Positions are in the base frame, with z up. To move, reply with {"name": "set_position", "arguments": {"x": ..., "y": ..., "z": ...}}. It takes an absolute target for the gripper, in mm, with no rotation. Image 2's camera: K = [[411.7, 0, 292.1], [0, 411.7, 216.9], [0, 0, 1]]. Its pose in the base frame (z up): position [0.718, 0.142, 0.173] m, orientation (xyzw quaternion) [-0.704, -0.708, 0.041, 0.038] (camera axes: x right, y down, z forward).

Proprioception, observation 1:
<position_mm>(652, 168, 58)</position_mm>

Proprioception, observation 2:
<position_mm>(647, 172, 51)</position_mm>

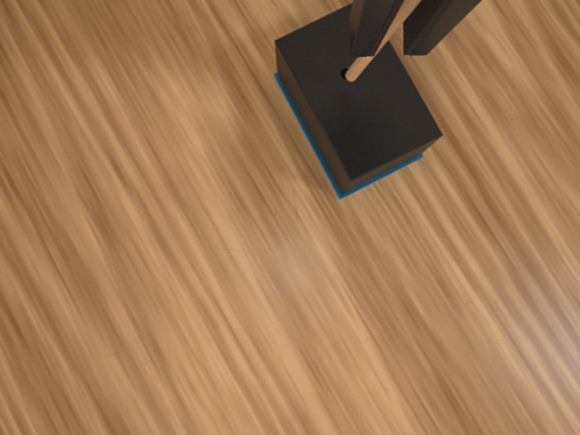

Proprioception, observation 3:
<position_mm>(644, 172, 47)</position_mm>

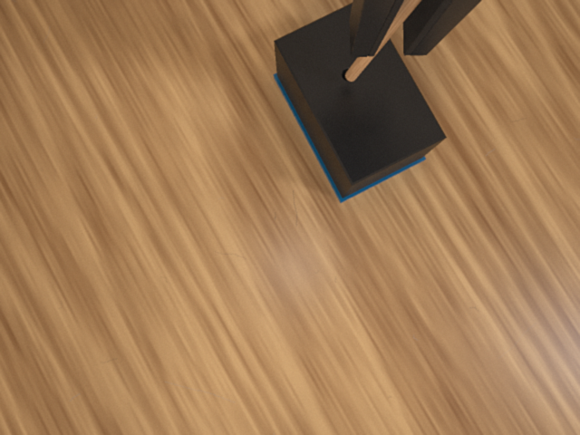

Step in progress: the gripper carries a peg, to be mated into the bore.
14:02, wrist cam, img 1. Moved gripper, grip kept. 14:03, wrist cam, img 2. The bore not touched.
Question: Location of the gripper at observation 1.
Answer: (652, 168, 58)
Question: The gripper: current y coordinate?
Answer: 172 mm
